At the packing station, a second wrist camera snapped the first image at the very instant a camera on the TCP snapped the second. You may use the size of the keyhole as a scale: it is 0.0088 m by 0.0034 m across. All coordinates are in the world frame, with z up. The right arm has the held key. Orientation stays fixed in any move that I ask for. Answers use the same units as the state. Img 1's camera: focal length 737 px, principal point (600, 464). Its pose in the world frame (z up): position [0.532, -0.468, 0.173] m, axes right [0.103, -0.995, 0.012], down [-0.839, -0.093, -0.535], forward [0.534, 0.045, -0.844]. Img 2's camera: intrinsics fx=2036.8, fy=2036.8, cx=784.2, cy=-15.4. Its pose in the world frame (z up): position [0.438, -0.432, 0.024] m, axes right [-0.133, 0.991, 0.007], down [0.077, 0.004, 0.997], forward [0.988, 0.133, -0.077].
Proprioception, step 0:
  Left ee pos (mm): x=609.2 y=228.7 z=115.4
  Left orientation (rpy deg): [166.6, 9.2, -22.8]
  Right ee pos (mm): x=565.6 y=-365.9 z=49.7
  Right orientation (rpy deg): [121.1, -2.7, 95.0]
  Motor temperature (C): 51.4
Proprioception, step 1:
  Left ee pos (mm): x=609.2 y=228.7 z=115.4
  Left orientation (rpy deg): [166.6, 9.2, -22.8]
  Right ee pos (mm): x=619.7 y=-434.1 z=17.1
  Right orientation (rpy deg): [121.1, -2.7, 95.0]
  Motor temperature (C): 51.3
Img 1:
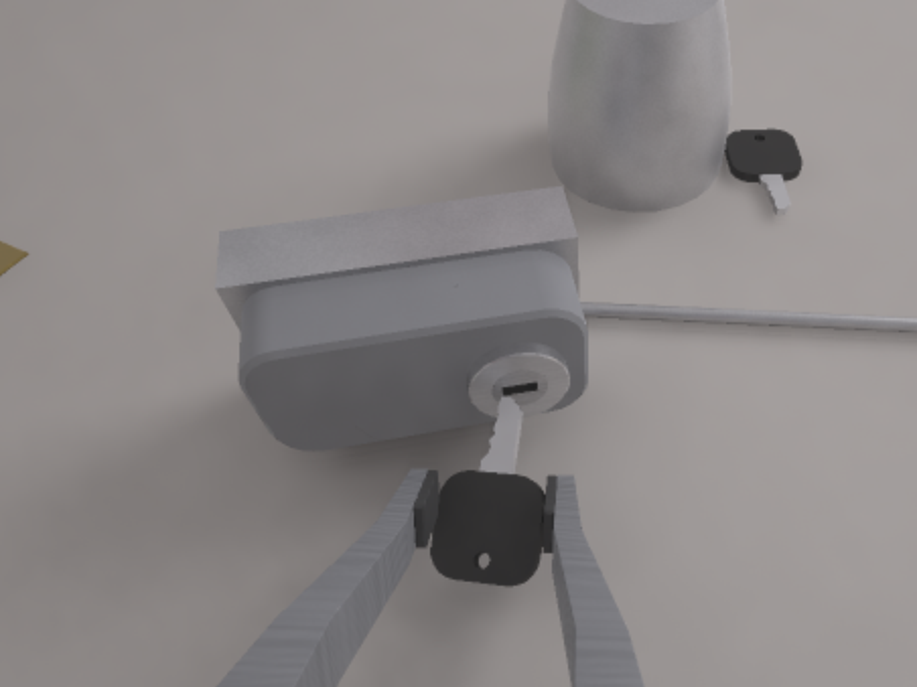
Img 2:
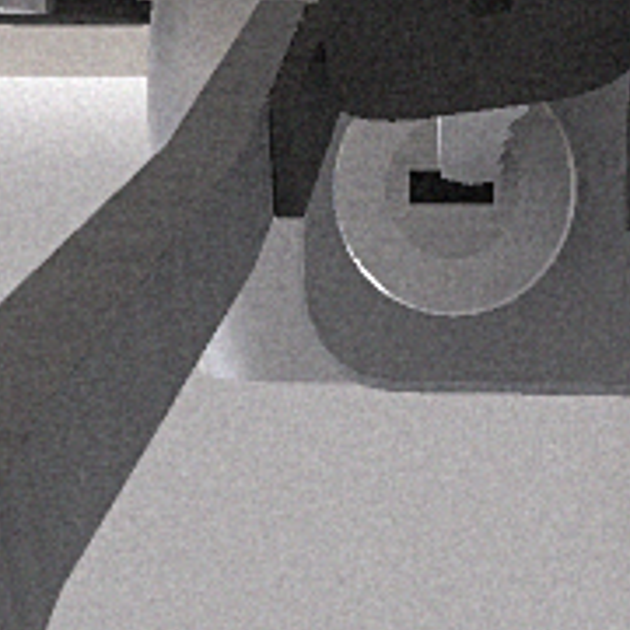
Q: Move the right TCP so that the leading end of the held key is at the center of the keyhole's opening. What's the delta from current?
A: x=2.0 y=-2.9 z=1.7
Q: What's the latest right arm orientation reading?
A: [121.1, -2.7, 95.0]
